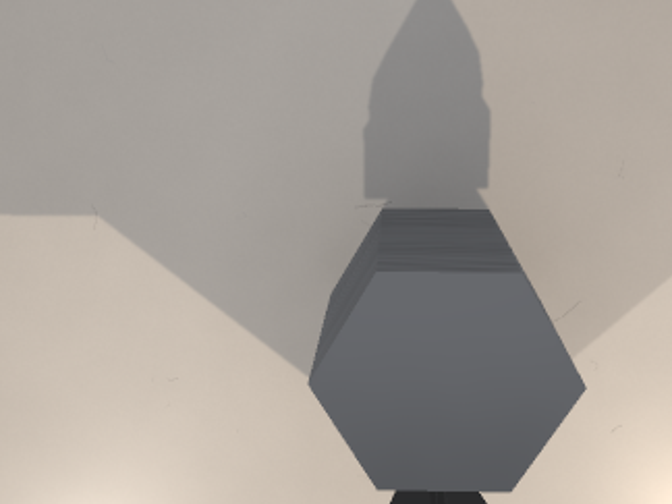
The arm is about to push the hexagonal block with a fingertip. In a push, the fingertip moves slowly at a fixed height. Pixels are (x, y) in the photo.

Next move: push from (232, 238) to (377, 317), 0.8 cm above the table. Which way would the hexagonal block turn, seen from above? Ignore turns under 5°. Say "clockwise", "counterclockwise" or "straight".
counterclockwise
